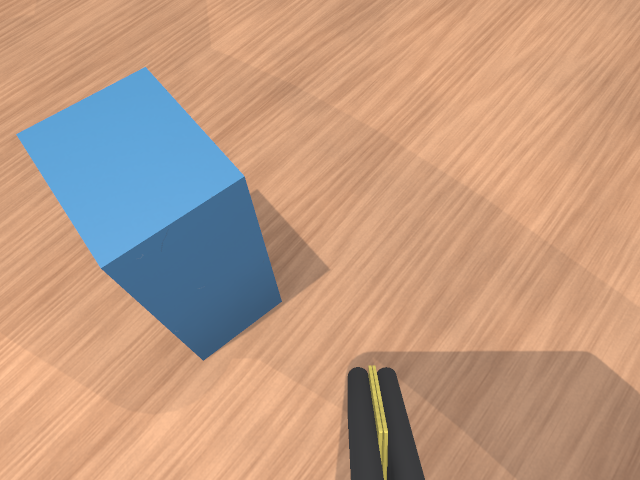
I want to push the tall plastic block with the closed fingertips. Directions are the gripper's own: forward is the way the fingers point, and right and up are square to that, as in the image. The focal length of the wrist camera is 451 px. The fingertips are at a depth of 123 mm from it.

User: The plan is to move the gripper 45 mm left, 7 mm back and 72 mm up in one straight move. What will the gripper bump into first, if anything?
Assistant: The tall plastic block
